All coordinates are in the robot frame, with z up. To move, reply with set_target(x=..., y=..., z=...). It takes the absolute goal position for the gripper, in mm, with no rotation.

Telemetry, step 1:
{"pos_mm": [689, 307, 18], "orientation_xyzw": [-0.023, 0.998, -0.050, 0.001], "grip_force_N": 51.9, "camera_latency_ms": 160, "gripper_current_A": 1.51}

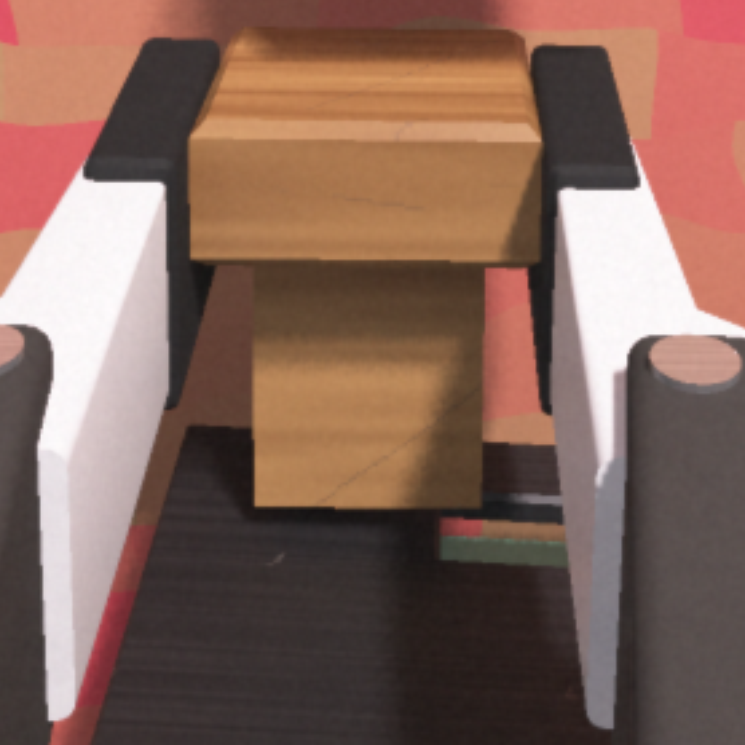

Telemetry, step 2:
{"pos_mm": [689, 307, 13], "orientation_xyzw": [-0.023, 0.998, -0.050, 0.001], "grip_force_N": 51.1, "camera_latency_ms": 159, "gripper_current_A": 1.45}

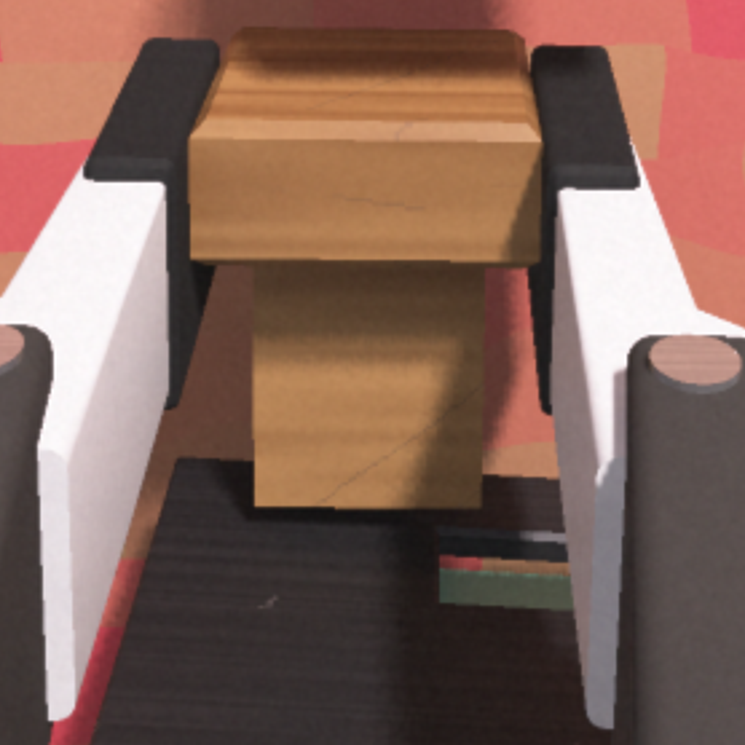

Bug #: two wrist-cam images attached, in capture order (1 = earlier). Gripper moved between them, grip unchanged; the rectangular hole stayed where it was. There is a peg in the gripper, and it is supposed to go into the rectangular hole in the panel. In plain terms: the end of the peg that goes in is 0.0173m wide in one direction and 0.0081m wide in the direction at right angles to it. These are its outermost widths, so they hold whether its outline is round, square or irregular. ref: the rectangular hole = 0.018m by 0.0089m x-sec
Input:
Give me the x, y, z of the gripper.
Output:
[689, 307, 13]
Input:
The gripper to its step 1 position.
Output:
set_target(x=689, y=307, z=18)
